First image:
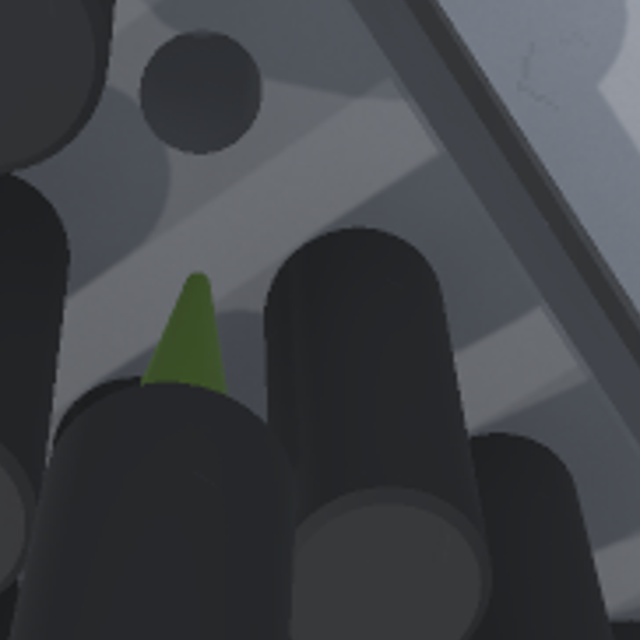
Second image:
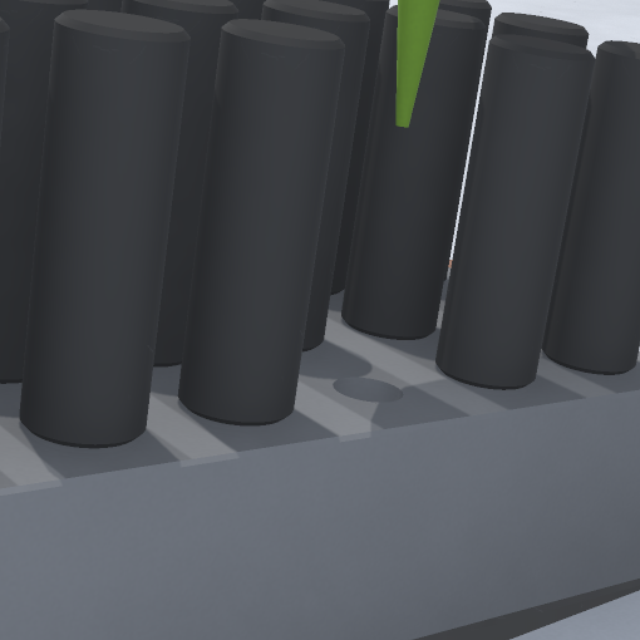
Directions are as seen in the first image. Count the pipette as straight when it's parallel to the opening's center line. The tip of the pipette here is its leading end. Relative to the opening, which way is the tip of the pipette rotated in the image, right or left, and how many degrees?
Right, 3 degrees
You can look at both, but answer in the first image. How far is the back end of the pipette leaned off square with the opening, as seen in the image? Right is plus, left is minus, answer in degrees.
-3°
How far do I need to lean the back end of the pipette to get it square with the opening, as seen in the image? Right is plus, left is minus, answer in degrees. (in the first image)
3°
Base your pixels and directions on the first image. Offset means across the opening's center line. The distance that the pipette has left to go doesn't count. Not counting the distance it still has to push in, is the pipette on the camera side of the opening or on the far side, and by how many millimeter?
On the far side, 1.1 mm.
